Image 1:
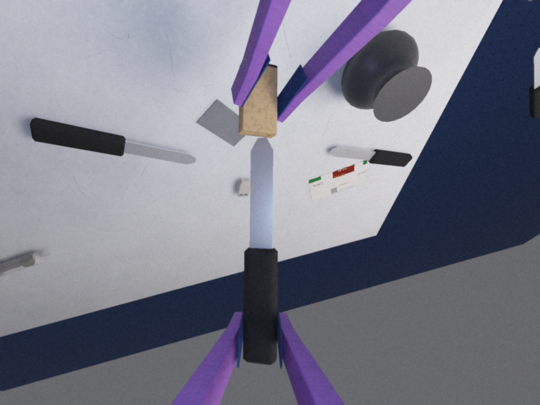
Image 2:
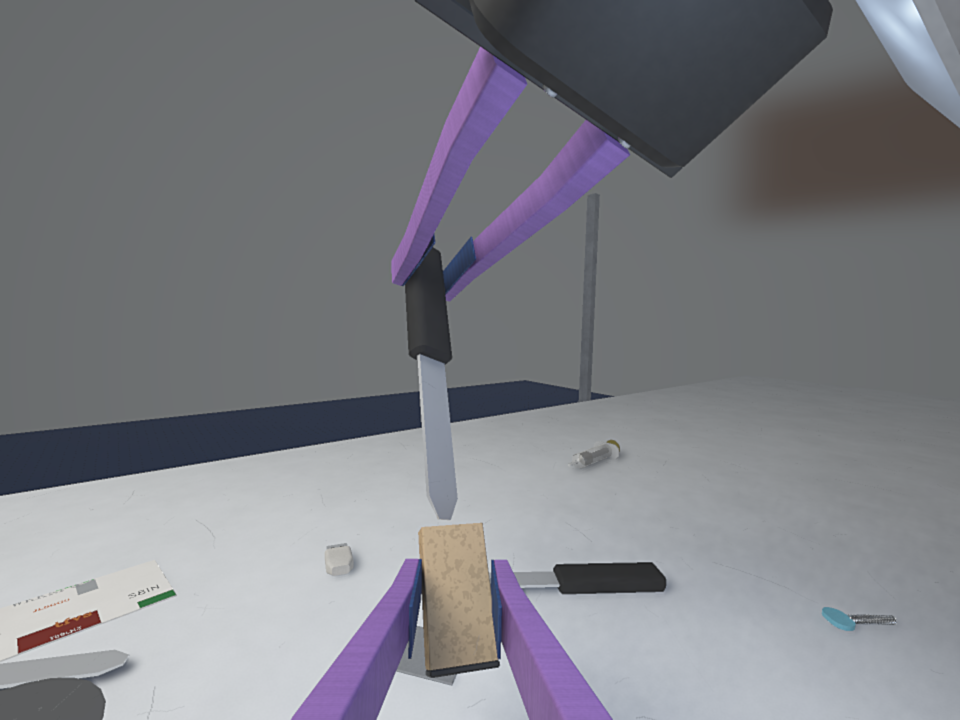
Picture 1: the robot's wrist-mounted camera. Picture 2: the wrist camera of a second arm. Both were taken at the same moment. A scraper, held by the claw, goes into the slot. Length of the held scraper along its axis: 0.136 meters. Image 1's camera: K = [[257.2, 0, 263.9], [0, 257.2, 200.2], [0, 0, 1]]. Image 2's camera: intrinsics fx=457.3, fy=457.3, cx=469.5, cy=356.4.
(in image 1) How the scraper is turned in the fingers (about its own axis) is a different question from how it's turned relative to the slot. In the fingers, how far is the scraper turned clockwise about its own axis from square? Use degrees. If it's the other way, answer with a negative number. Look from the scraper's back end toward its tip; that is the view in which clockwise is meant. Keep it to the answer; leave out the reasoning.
-11
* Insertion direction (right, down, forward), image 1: [0.01, -1.00, 0.04]
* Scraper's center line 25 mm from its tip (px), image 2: (438, 454)
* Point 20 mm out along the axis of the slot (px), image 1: (257, 165)
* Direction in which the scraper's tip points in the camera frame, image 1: [0.01, -1.00, 0.04]
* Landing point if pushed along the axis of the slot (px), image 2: (445, 526)
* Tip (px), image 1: (262, 137)
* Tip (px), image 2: (444, 519)
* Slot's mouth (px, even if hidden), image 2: (450, 527)

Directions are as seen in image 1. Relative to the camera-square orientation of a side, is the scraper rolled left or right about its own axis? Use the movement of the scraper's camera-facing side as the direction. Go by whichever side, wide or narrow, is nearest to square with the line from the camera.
Left

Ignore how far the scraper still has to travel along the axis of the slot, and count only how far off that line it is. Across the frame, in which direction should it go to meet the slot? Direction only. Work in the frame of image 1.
left

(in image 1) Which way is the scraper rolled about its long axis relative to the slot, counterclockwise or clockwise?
Counterclockwise

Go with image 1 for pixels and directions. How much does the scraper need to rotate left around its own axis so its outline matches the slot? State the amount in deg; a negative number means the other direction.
-32
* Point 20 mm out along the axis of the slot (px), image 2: (445, 474)

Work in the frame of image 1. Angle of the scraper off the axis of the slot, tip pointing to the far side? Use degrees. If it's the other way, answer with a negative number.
0

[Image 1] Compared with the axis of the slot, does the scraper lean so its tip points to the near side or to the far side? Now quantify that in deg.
0 deg
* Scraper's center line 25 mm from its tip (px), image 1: (261, 177)
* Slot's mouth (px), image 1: (257, 134)
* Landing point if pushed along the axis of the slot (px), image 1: (262, 133)
